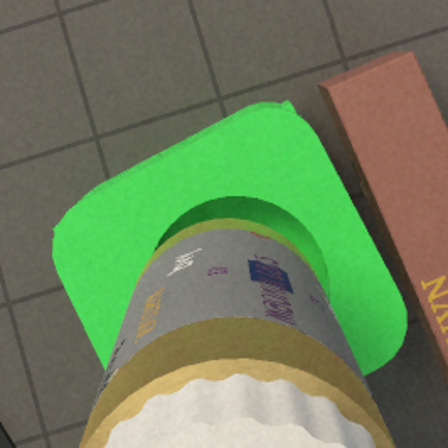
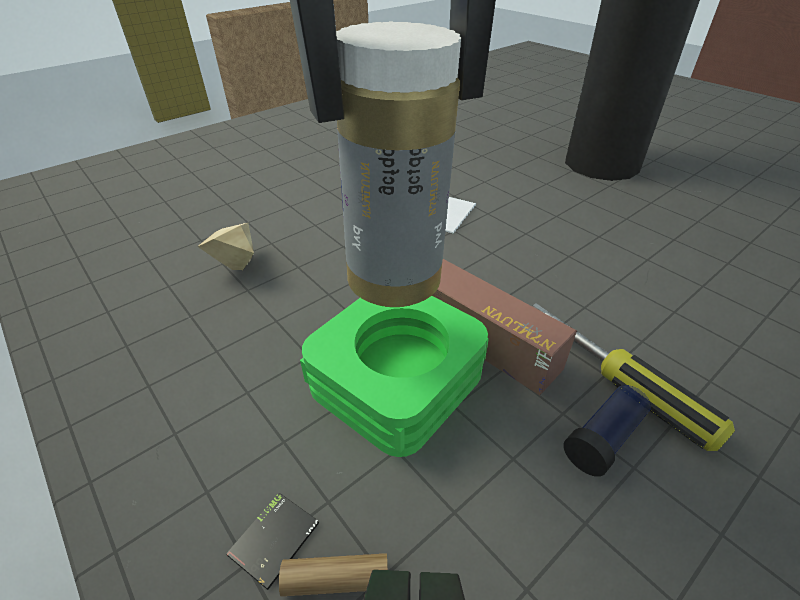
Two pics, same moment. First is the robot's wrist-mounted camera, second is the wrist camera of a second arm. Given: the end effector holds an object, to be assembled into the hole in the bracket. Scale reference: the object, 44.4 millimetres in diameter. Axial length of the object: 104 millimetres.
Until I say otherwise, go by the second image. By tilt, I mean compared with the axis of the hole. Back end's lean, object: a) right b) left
a

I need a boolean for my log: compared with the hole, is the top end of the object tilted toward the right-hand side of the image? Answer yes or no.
yes

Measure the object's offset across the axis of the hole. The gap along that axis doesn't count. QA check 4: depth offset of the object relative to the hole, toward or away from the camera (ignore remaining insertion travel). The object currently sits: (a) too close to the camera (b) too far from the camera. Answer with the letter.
b

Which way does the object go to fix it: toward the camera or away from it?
Toward the camera, 3.6 mm.

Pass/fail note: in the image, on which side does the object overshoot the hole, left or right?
Left

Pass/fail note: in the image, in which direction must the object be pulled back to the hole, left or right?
Right
